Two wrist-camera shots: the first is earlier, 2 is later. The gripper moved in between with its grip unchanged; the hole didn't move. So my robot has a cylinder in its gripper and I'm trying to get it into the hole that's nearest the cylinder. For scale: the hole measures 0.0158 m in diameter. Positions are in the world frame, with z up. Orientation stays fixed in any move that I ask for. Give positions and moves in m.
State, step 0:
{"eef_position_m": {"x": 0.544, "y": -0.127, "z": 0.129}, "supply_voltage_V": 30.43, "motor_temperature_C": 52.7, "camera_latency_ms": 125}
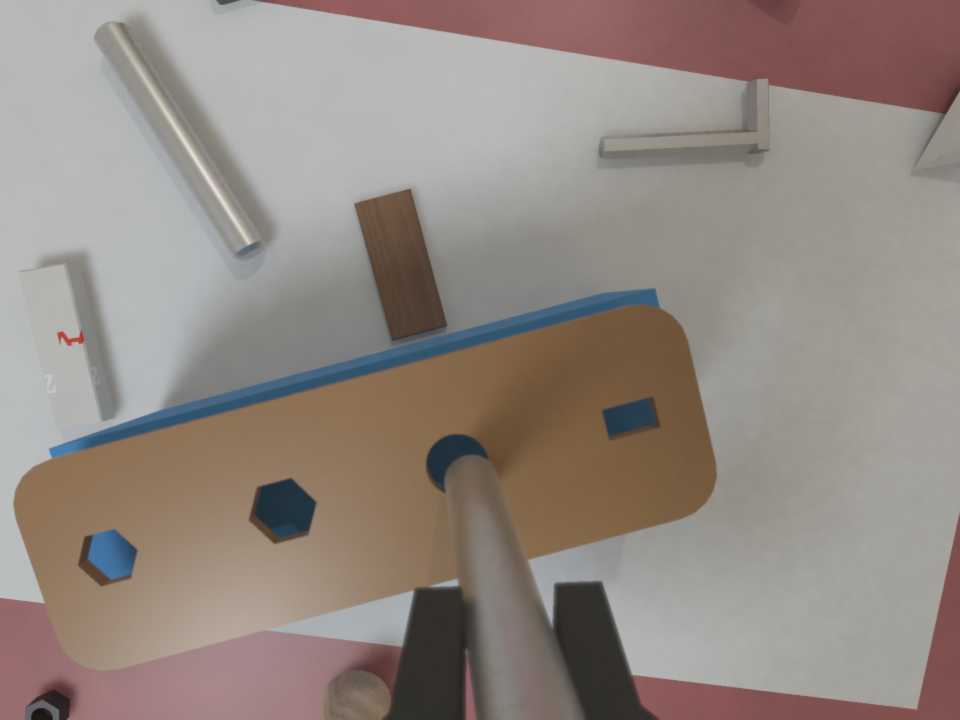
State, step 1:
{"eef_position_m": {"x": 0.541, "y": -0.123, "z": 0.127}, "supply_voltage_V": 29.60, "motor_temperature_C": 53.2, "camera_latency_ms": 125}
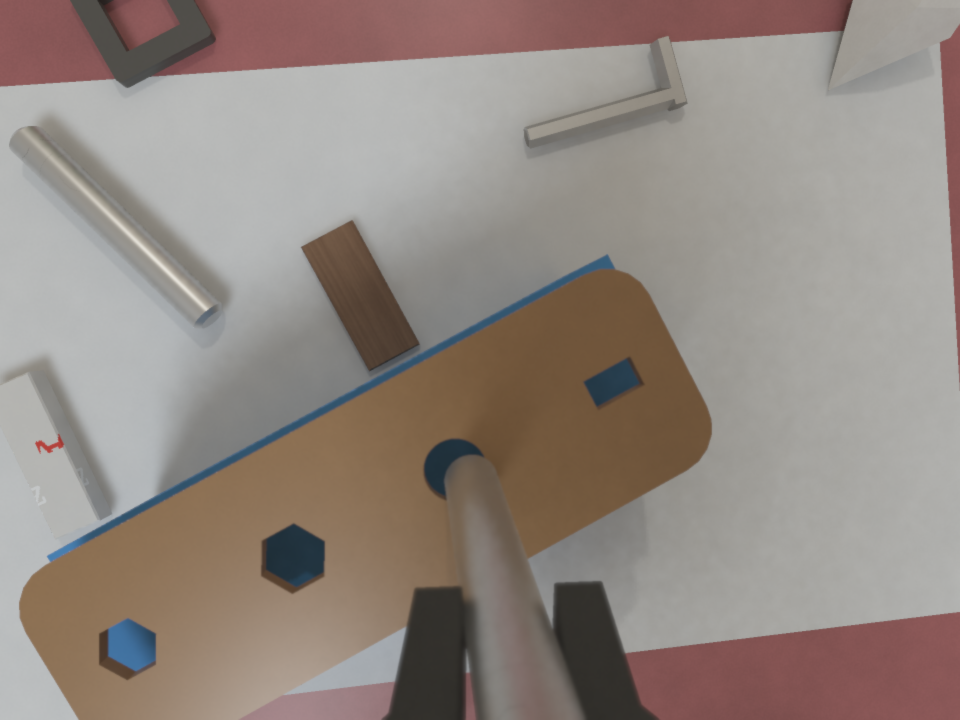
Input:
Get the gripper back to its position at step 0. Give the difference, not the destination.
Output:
{"x": 0.003, "y": -0.004, "z": 0.002}
